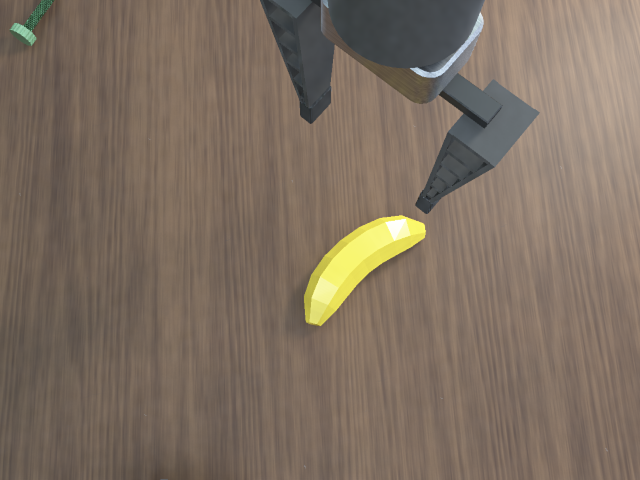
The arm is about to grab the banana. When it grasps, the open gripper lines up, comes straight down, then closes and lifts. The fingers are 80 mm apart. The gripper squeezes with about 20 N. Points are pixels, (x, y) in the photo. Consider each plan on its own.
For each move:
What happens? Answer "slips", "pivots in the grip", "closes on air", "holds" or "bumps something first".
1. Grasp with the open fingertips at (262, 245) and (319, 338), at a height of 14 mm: slips
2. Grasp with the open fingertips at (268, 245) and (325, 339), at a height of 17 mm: slips
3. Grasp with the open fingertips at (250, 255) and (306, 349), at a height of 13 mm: closes on air
